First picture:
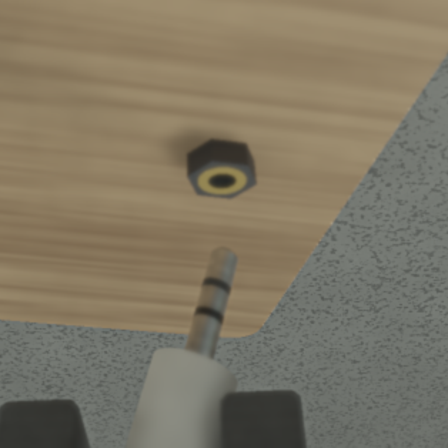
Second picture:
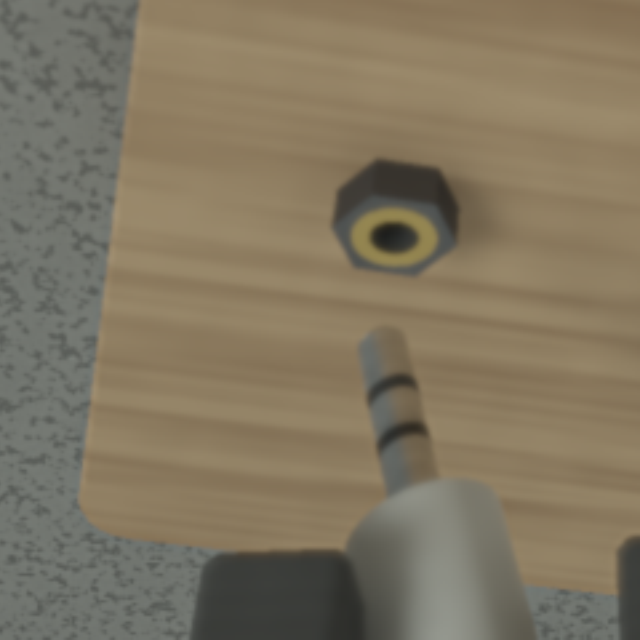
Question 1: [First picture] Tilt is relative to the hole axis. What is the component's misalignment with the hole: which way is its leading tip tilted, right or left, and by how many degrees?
Right, 18 degrees

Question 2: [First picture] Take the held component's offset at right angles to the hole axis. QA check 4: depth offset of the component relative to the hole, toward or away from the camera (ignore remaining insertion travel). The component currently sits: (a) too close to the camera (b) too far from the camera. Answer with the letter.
b

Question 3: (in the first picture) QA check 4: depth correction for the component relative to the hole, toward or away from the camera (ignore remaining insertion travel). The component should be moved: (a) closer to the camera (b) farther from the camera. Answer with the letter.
a

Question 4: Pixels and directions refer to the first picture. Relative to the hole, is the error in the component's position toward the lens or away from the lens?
Away from the lens
